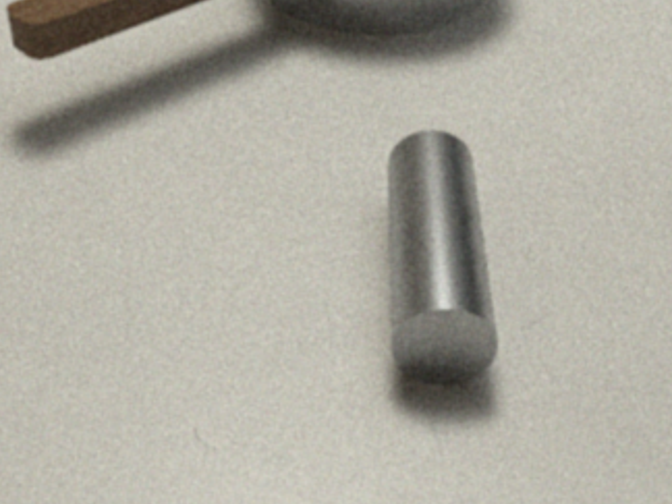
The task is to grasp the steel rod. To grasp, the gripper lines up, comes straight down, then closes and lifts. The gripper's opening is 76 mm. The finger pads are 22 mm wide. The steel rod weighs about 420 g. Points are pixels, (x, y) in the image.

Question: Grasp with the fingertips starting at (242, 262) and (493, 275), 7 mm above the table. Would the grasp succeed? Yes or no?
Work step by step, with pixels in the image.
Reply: Way in: clear.
The fingers overlap it by 22 mm from their tips.
Width at the pads: 27 mm
Once gripped, the pads press on it head-on.
Weight: about 420 g
Center of mass: (436, 247), 3 mm horizontally from the middle of where it's gripped
The pads can hold that.
Answer: Yes
